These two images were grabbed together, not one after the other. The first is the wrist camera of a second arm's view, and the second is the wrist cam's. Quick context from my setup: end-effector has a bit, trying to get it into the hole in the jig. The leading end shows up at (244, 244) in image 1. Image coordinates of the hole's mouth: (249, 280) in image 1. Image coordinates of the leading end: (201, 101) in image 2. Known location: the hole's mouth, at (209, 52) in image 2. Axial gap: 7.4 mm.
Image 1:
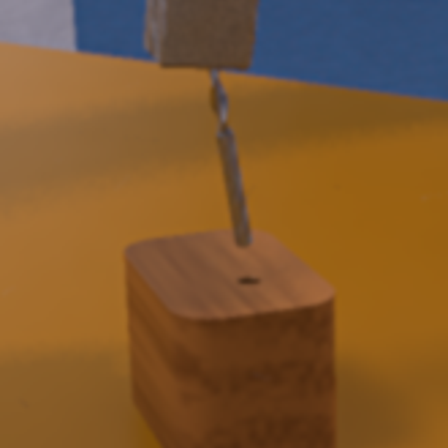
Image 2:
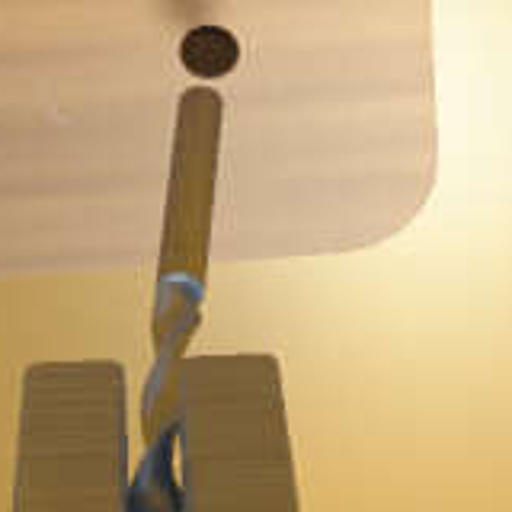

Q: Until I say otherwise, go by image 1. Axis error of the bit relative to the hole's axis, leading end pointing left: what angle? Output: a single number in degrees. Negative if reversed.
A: -8

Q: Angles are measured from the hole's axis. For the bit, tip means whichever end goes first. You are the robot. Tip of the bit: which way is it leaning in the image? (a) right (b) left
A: a

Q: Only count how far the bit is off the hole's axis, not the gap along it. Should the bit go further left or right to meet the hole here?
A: right

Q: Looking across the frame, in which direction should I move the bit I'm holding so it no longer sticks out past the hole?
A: To the right.

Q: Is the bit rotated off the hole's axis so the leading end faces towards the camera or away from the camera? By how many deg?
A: towards, 1 degree
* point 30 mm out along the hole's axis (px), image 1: (244, 135)
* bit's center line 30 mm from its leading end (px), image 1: (218, 99)
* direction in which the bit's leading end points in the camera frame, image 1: [0.20, 0.94, 0.27]
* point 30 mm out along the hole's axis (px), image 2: (204, 245)
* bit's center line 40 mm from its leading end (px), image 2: (160, 466)
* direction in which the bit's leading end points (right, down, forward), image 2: [0.03, -0.51, 0.86]
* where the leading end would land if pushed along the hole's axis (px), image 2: (202, 59)
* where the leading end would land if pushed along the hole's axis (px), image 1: (245, 279)
